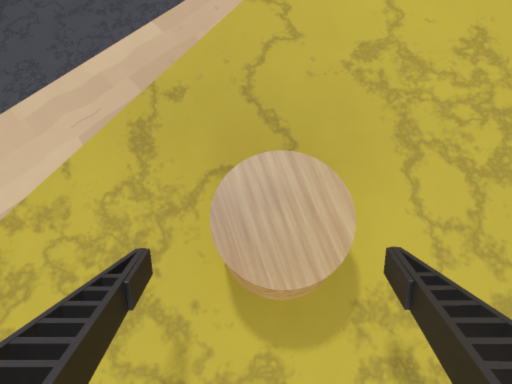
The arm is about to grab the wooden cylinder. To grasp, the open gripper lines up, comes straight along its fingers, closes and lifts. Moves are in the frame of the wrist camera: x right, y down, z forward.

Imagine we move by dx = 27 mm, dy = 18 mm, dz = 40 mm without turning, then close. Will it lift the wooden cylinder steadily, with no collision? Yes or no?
No

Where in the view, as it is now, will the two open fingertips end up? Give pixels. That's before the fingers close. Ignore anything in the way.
(228, 281) and (411, 281)

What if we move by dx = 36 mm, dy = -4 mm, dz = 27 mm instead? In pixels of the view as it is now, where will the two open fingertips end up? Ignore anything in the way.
(245, 242) and (442, 241)

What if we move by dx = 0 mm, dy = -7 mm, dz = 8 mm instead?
(157, 239) and (377, 238)

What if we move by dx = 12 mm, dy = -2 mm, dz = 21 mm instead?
(192, 247) and (395, 246)

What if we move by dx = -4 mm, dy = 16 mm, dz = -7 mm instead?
(135, 307) and (379, 306)
